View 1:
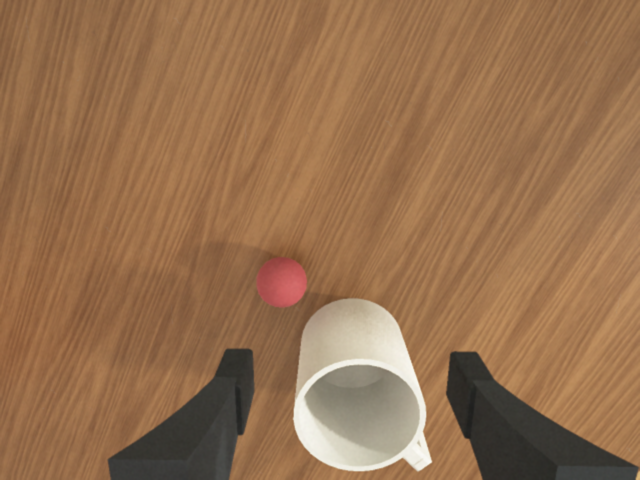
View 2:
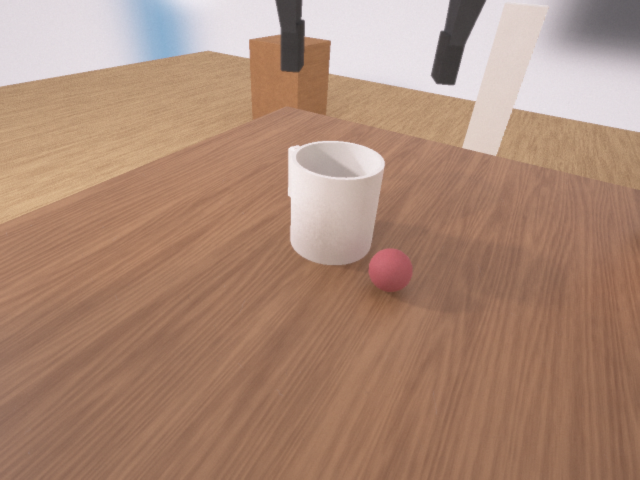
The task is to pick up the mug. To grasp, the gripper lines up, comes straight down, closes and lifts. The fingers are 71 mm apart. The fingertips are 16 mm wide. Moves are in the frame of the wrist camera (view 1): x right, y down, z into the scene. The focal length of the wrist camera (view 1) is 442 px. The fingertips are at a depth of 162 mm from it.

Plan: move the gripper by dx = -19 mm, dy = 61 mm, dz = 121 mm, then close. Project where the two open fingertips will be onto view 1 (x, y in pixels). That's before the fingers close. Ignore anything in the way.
[253, 410] and [364, 412]

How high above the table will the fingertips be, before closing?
77 mm

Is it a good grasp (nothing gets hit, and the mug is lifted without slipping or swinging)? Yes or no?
Yes

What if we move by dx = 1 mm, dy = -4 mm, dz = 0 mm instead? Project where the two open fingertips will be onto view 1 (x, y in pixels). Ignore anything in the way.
[257, 361] and [451, 363]

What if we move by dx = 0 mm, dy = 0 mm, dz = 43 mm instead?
[267, 344] and [421, 346]

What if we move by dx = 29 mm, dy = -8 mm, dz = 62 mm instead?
[329, 319] and [470, 321]

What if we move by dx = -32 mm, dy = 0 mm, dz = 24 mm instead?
[187, 354] and [355, 356]

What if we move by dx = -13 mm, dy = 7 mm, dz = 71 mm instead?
[248, 345] and [383, 347]

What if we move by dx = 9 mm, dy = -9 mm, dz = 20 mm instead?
[282, 335] and [455, 337]

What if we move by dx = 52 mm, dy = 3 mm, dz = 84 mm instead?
[370, 332] and [498, 334]

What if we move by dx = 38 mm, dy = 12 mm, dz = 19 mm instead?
[353, 386] and [526, 388]
